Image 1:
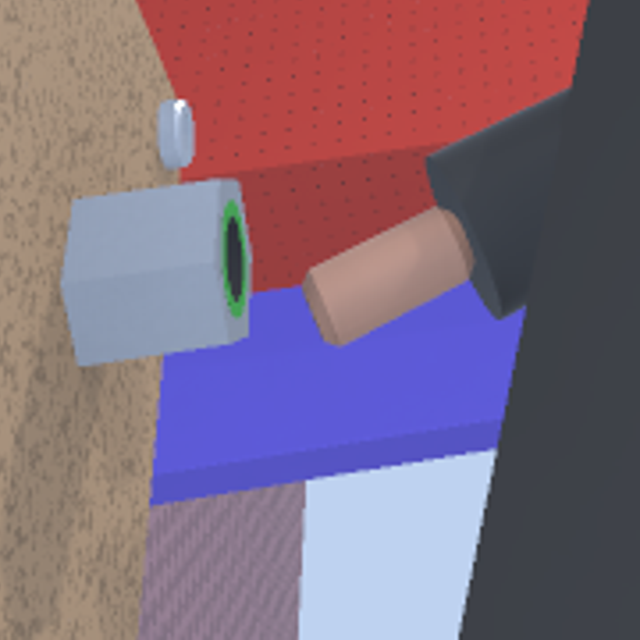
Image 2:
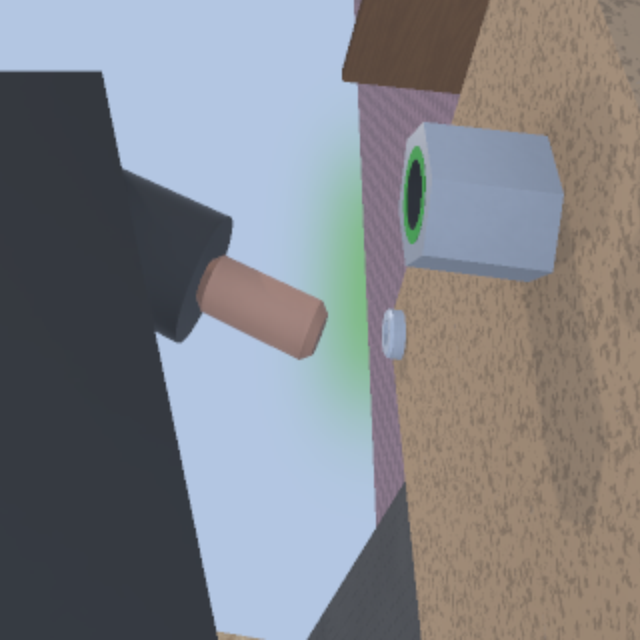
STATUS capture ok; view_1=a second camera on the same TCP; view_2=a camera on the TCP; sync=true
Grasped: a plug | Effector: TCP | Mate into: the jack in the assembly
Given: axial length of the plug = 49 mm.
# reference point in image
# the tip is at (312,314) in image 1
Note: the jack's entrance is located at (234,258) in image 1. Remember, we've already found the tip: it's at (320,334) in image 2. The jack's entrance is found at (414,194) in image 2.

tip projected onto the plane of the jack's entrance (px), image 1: (199,331)
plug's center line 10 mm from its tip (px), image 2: (215,284)
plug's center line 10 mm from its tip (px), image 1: (449,244)
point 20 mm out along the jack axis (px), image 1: (500,219)
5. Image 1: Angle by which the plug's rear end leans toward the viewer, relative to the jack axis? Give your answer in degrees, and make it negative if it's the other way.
-11.5
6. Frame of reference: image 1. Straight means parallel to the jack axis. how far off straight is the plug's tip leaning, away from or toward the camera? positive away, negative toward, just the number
-11.5°
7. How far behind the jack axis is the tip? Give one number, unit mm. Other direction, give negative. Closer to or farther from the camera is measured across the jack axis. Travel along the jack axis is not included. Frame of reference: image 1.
-12.2
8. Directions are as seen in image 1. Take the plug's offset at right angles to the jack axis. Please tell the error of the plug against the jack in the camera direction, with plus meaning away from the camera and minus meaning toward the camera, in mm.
-12.2 mm
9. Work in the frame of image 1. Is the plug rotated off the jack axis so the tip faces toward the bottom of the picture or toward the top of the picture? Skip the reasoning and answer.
down
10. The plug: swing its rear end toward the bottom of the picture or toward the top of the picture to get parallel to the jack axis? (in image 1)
down
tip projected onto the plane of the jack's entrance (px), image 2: (406,346)
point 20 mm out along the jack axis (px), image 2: (189,167)
